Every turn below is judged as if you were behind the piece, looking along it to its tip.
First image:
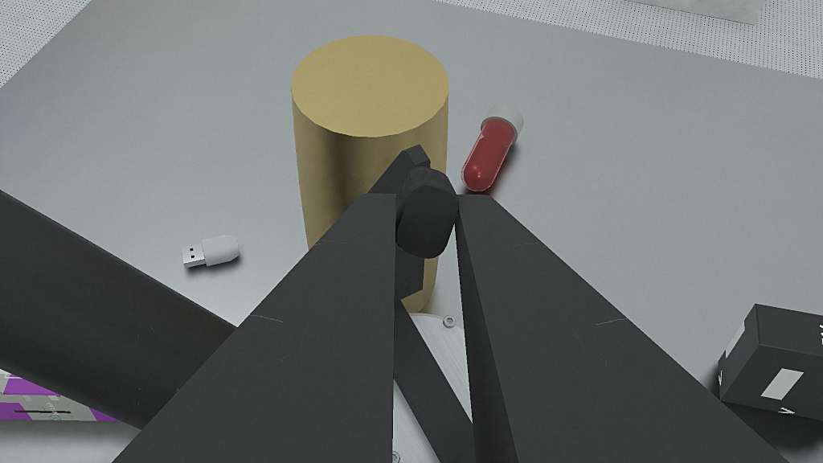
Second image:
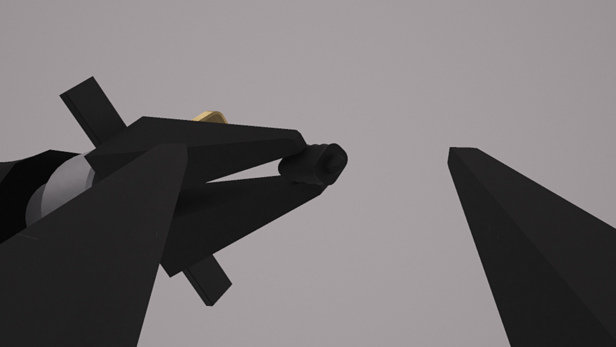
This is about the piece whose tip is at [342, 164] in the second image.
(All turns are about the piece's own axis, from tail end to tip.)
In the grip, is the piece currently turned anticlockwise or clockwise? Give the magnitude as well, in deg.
Clockwise, 17°
